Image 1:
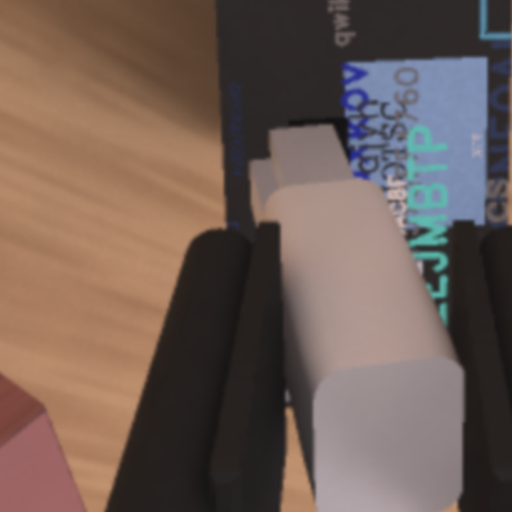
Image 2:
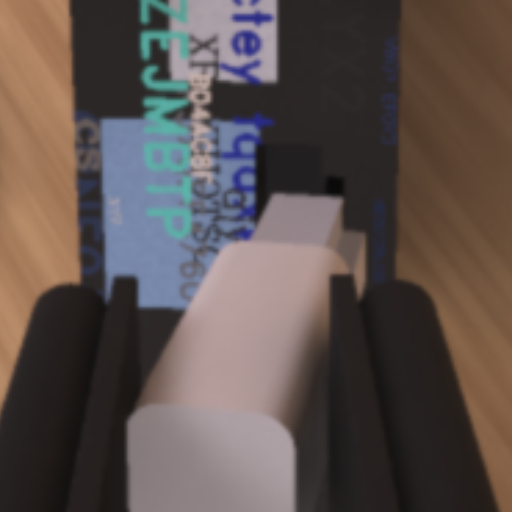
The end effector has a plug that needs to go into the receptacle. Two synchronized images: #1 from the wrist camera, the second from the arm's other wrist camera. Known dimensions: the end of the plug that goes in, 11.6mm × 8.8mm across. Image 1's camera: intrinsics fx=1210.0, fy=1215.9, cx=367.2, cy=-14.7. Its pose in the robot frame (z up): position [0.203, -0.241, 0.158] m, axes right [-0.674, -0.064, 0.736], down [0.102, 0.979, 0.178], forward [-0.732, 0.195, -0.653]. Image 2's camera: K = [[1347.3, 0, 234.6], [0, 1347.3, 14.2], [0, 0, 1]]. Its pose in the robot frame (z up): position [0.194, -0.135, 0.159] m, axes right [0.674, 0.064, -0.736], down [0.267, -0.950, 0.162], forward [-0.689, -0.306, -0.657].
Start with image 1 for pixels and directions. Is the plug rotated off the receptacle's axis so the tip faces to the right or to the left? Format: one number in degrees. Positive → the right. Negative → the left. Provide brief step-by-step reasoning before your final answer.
Tip at (301,176)
30 mm back along its center line: (354,335)
If it were straight, that would be at (318,330)
The difference has a component of 35.6 px to the right
At about 12.1 px/mm, that's 35.6 / 12.1 = 2.9 mm
Its rear end leans asin(2.9 / 30) = 6° that way, so its tip points to the left
Final answer: -6
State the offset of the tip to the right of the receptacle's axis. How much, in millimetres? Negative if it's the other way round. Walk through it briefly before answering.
Tip at (301,176), receptacle at (320,167)
Gap along the axis ≈ 7.5 mm
Pushed straight in, it lands at (298,148)
Its miss has a component of 18.6 px to the left
Scale that way ≈ 8.9 px/mm
Offset = 18.6 / 8.9 = 2.1 mm
Final answer: -2.1
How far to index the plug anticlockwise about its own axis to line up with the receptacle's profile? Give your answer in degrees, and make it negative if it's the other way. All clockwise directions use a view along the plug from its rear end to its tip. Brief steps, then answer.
Across its tip, its midline runs from (260,180) to (342,172)
Matched to the receptacle, that would run from (260,180) to (342,172)
So it's rolled about 0°
Final answer: 0
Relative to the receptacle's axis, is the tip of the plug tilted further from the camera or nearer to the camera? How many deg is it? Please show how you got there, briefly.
Tip at (301,176)
30 mm back along its center line: (354,335)
If it were straight, that would be at (318,330)
The difference has a component of 10.9 px further from the camera
At about 10.68 px/mm, that's 10.9 / 10.68 = 1.0 mm
Its rear end leans asin(1.0 / 30) = 2° that way, so its tip points nearer to the camera
Final answer: 2 degrees nearer
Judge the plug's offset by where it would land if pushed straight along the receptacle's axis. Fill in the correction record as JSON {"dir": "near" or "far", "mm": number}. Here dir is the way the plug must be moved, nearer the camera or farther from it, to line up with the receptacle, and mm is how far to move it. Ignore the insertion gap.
{"dir": "far", "mm": 2.6}
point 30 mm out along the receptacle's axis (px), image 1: (340,307)
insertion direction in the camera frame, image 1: [-0.10, -0.27, 0.96]
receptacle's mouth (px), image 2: (288,199)
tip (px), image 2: (308,252)
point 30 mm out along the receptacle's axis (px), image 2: (266,335)
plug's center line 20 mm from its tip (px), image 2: (272,343)
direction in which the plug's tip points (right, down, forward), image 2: [0.20, -0.20, 0.96]
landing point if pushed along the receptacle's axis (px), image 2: (311,222)
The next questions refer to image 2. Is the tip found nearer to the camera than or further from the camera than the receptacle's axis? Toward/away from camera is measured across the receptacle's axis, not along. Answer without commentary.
further
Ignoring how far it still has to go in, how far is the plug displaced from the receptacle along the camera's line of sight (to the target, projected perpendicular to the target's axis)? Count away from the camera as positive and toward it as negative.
+2.1 mm
